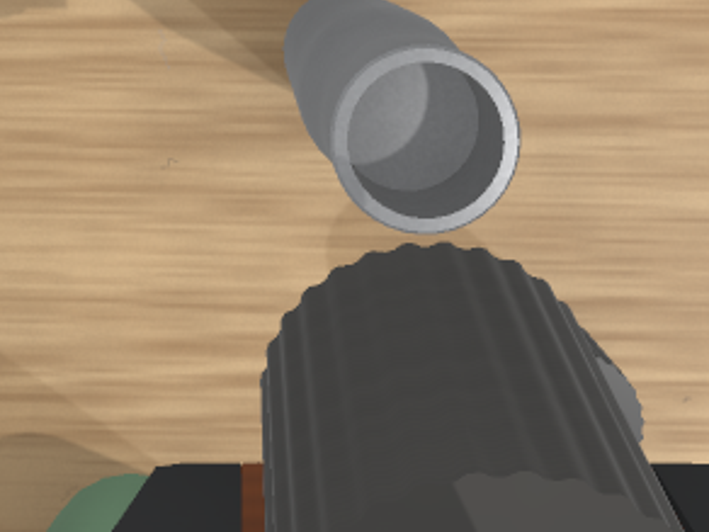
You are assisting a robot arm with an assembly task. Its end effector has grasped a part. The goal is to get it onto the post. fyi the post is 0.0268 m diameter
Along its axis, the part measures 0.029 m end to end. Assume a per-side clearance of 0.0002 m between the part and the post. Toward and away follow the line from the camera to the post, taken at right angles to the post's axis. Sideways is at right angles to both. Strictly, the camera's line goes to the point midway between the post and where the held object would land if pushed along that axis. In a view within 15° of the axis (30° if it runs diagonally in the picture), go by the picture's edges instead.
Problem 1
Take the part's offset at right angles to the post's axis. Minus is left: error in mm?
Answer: -14.6 mm
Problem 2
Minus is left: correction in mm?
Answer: 14.6 mm
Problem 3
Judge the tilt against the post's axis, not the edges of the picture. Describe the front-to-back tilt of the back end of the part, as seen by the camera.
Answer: Leaning away from the camera
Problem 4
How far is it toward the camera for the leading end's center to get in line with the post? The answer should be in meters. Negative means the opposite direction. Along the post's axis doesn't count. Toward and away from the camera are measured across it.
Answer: 0.0099
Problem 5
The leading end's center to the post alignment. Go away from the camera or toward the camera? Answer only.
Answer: Toward
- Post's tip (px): (425, 140)
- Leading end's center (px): (424, 387)
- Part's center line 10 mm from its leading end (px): (444, 462)
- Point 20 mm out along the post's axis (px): (454, 172)
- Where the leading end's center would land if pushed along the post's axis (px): (371, 254)
